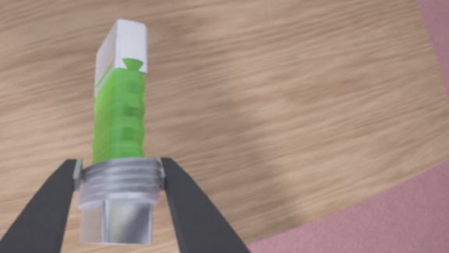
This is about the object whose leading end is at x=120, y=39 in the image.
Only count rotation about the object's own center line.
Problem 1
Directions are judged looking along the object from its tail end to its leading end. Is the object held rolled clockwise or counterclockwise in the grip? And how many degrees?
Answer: clockwise, 19 deg
